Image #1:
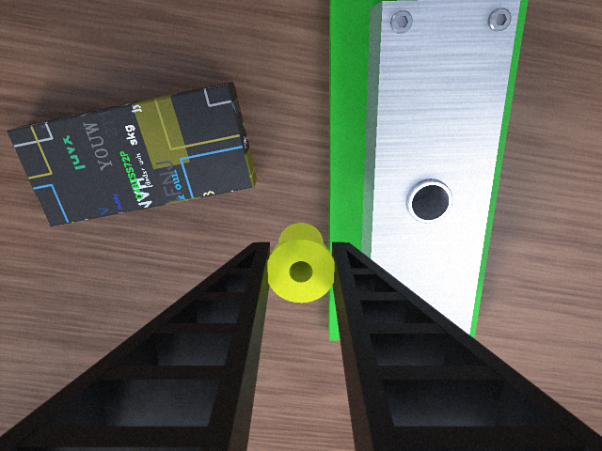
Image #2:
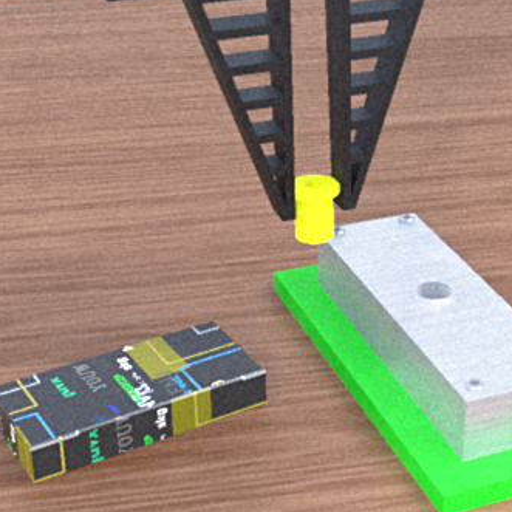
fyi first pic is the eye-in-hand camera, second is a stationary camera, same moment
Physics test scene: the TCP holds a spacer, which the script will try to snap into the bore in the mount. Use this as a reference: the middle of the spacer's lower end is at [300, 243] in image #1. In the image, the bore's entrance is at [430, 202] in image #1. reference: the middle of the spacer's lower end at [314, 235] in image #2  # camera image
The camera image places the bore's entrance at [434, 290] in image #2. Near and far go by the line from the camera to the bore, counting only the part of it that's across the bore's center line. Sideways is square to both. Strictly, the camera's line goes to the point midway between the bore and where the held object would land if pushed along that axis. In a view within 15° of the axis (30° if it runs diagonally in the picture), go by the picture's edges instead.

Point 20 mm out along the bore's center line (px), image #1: [451, 225]
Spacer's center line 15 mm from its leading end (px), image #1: [300, 268]
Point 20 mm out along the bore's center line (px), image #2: [436, 236]
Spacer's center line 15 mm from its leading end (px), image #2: [313, 190]
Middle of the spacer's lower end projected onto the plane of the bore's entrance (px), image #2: [314, 315]
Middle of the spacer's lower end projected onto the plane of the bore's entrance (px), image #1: [299, 207]
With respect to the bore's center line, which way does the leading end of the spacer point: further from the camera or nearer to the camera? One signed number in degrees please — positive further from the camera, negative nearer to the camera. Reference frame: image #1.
2
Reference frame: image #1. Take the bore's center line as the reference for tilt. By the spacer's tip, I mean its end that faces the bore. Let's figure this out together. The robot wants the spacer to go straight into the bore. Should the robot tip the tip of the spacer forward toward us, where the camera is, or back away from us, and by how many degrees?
Forward toward us, 2 degrees.
